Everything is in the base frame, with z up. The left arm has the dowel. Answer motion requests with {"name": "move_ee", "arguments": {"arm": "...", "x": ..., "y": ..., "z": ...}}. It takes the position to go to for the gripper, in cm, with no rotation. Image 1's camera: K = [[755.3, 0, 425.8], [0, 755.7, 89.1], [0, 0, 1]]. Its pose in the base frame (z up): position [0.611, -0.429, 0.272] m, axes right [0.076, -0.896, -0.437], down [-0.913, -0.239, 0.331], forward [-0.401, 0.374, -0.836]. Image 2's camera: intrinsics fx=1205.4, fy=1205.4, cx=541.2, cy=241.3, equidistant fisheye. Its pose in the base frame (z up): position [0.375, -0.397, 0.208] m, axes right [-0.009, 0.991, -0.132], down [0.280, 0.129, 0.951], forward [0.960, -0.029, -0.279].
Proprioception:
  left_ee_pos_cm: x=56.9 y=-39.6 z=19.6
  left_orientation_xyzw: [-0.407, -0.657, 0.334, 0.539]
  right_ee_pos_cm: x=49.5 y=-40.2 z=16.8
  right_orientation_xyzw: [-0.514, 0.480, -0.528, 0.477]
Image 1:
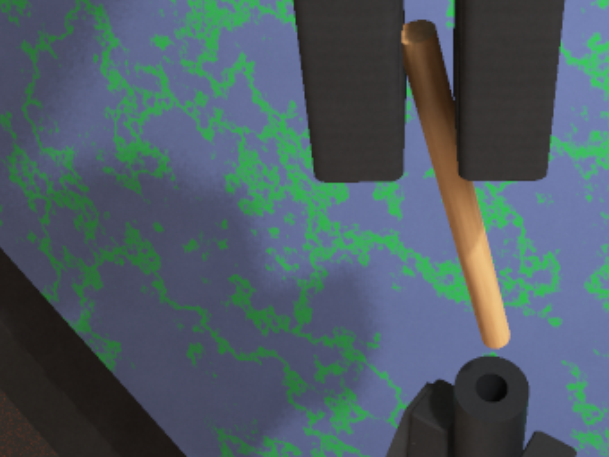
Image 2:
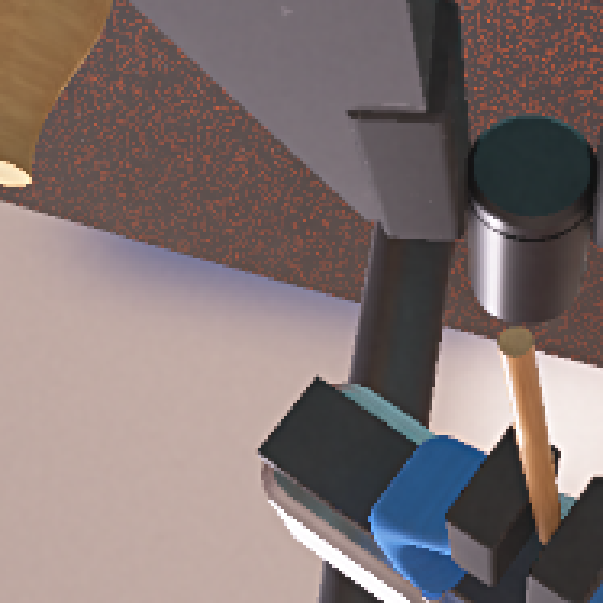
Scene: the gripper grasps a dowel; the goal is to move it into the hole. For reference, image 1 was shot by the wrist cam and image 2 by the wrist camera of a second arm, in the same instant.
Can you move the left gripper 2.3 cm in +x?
{"name": "move_ee", "arguments": {"arm": "left", "x": 59.2, "y": -39.6, "z": 19.6}}
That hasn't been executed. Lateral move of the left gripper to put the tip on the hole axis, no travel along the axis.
{"name": "move_ee", "arguments": {"arm": "left", "x": 56.9, "y": -39.5, "z": 19.4}}
